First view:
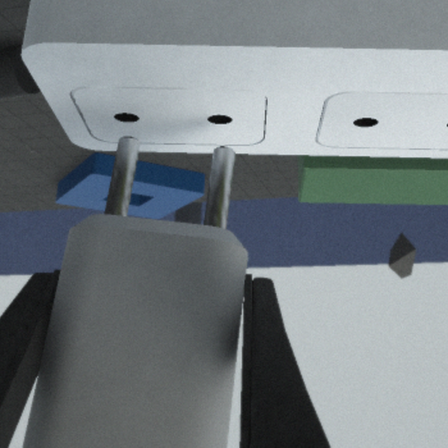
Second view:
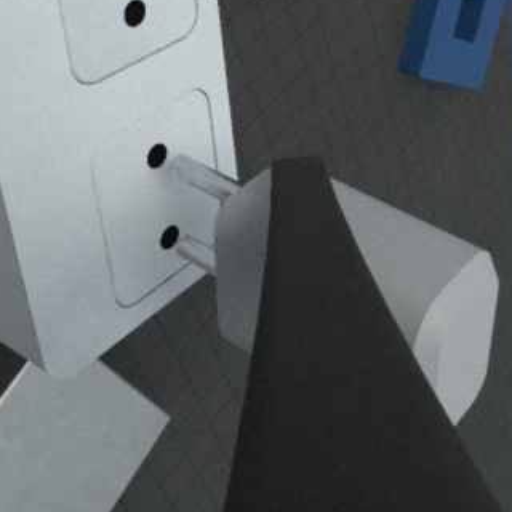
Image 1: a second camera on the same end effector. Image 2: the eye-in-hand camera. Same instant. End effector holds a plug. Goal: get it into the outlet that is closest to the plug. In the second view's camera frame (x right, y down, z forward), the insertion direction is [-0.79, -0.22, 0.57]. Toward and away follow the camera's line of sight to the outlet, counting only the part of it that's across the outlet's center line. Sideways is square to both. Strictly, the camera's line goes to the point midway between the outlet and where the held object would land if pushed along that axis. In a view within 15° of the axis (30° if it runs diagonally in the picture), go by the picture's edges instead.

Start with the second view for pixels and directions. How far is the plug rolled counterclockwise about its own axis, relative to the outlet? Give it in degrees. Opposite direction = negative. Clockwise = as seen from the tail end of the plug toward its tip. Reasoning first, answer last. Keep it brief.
Across its tip, its midline runs from (171, 210) to (187, 199)
Matched to the outlet, that would run from (171, 210) to (187, 199)
So it's rolled about 0°
Answer: 0
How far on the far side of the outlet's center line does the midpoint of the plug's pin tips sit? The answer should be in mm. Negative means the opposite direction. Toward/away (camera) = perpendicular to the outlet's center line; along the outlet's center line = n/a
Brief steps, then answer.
The second view: tip at (179, 204), outlet at (163, 197)
The first view: tip at (177, 144), outlet at (173, 118)
Let g be the gap along the axis, d the offset away from the second view's camera, and s the offset downward in the second view
s ≈ 0.0 mm
In the second view it looks 3.3 mm out along the axis: 0.76 g + 0.65 d = 3.3
In the first view it looks 1.1 mm across the axis (right is positive): -0.64 d - 0.77 s = 1.1
Solving: g = 5.8 mm, d = -1.7 mm
Answer: -1.7
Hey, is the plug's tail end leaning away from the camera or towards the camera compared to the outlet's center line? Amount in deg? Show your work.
If it were straight, the plug would be seen about 50° from end-on
It's seen about 54° from end-on
Its tail end leans 54 - 50 = 4° away from the camera, so its tip points towards the camera
Answer: 4° away
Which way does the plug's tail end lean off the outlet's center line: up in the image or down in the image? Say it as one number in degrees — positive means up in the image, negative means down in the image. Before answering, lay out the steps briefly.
Tip at (179, 204)
50 mm back along its center line: (400, 326)
If it were straight, that would be at (401, 305)
The difference has a component of 19.4 px down in the image
At about 6.43 px/mm, that's 19.4 / 6.43 = 3.0 mm
Its tail end leans asin(3.0 / 50) = 3° that way, so its tip points up in the image
Answer: -3
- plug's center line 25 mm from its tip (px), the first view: (156, 271)
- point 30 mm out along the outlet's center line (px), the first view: (162, 268)
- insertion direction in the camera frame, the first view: [0.02, -0.90, 0.44]
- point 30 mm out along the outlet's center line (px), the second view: (281, 251)
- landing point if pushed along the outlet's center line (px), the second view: (158, 195)
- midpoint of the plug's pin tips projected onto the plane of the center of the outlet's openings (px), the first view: (179, 116)
